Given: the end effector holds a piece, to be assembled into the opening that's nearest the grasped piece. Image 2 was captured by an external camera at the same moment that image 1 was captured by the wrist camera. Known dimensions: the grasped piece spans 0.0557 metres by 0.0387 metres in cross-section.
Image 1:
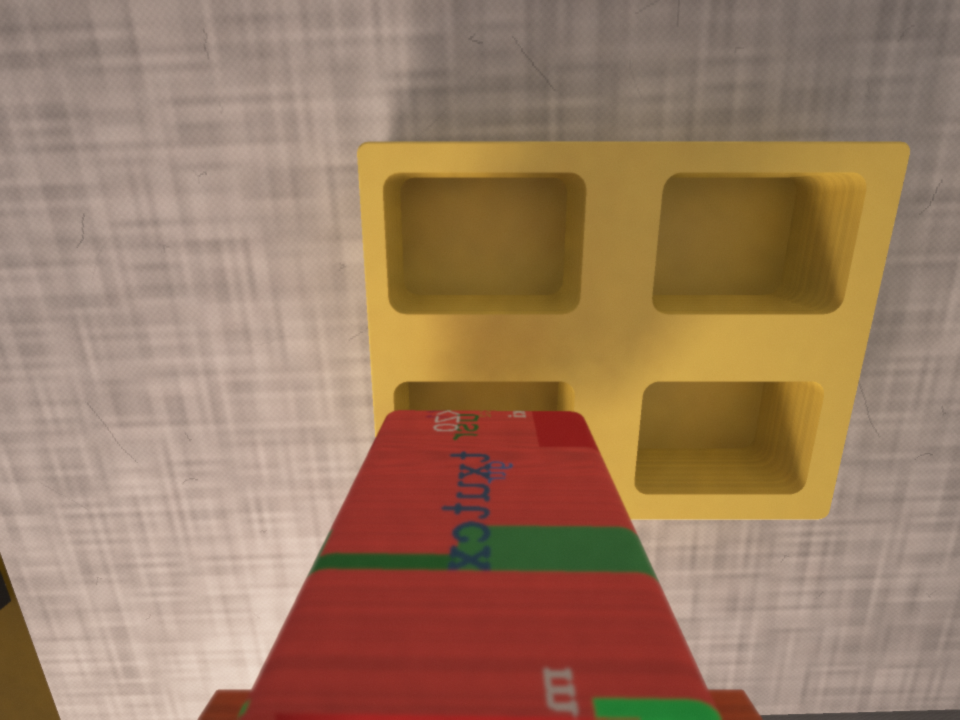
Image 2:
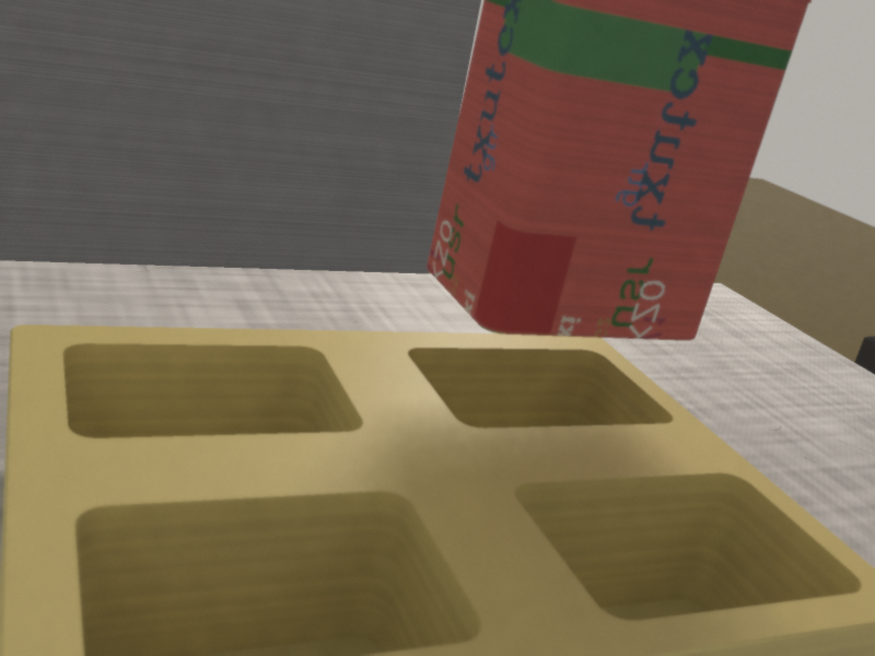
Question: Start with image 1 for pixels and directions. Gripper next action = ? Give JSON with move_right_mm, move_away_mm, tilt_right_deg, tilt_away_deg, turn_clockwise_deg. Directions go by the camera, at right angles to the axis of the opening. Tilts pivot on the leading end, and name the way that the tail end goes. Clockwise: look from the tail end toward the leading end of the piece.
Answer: {"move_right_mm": 0.0, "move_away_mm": -0.2, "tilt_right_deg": 1, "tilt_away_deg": 1, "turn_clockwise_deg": 0}
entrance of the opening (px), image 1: (484, 439)
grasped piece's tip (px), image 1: (484, 474)
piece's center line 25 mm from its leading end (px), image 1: (483, 525)
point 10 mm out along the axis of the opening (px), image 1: (484, 454)
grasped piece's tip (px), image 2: (558, 302)
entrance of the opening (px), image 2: (538, 384)
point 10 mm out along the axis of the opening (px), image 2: (548, 347)
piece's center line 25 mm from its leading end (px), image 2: (586, 200)
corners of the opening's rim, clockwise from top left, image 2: (402, 347), (597, 349), (681, 423), (463, 428)
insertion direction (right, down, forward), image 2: [-0.19, 0.91, 0.37]
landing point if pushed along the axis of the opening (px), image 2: (538, 384)
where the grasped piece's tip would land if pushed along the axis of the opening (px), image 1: (484, 440)
